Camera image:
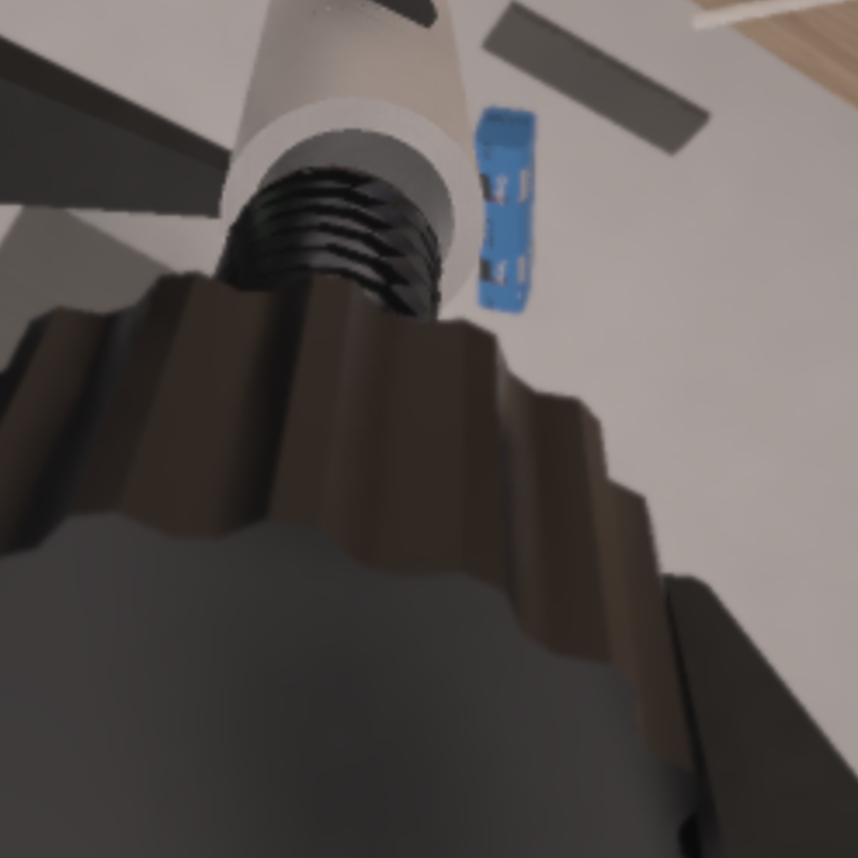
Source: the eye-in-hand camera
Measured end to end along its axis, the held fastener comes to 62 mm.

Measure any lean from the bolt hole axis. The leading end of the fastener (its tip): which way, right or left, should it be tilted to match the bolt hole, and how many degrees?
Left, 3.3°
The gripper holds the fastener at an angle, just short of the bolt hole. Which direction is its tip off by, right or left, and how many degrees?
Right, 3.3 degrees
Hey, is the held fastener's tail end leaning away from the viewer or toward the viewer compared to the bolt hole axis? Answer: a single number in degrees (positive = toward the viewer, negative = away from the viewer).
-3.3
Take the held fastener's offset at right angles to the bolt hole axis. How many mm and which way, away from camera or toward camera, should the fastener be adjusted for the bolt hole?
3.0 mm away from the camera.
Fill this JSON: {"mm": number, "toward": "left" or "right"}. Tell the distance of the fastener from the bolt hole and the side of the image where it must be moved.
{"mm": 1.7, "toward": "right"}
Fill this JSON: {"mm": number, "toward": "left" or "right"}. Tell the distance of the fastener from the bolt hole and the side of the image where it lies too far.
{"mm": 1.7, "toward": "left"}
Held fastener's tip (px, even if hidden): (333, 258)
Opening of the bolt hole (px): (352, 225)
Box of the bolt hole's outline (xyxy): [250, 129, 453, 313]
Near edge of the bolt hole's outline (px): (356, 129)
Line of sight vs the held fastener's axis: 30.7 degrees
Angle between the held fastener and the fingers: 0.3 degrees
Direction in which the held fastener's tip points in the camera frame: [0.09, -0.59, 0.80]
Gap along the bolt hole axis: 13.4 mm
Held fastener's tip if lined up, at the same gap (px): (350, 289)
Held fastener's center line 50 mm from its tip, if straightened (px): (309, 654)
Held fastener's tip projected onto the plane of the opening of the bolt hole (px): (336, 197)
